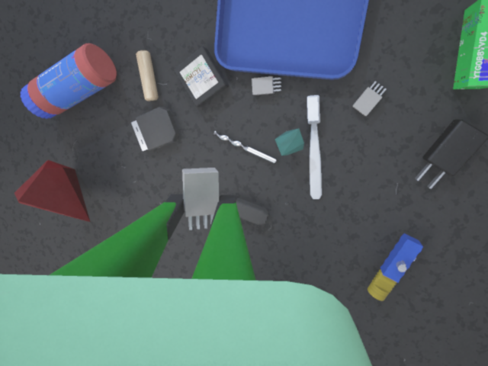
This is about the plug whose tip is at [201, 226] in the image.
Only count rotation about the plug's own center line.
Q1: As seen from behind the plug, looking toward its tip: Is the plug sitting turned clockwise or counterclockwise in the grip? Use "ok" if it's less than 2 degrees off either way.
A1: counterclockwise

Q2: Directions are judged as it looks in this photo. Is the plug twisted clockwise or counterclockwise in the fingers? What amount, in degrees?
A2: counterclockwise, 18.3 degrees

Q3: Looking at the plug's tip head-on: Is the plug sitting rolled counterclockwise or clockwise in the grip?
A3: clockwise

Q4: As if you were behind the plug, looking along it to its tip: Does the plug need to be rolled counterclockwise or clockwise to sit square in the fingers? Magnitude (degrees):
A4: clockwise, 18.3 degrees
